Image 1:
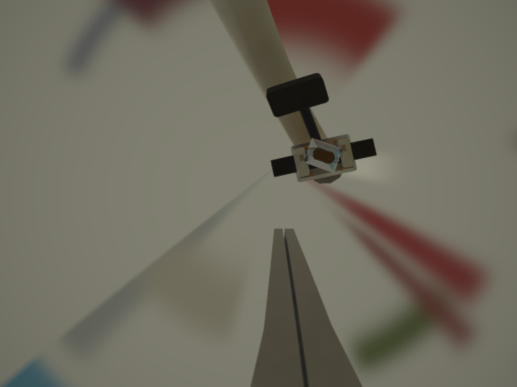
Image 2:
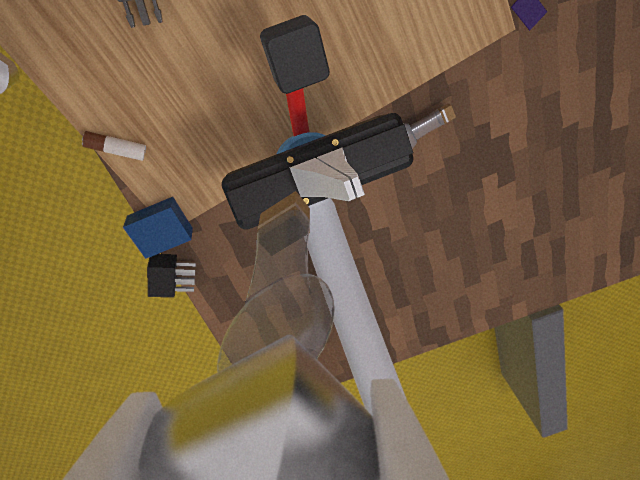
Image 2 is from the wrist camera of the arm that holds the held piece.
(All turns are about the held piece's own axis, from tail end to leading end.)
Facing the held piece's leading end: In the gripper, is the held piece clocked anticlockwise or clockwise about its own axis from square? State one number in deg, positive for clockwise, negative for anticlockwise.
31
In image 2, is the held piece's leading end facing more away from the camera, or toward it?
Away
